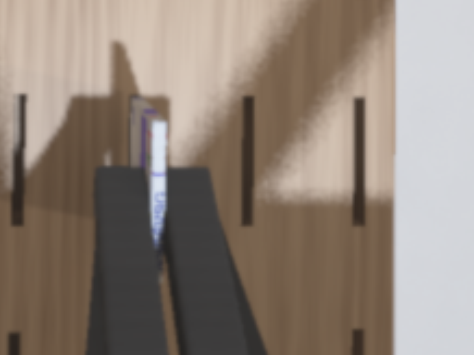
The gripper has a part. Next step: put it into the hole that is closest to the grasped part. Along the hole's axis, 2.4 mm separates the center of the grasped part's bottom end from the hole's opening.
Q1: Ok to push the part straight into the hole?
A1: Yes. It's lined up and straight, so guide it straight in.
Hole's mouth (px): (134, 160)
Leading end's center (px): (135, 162)
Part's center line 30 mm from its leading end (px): (156, 198)
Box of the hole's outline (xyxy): [126, 94, 142, 226]
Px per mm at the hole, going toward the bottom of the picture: 5.4
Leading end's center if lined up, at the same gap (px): (135, 162)
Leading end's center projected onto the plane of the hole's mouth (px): (134, 160)
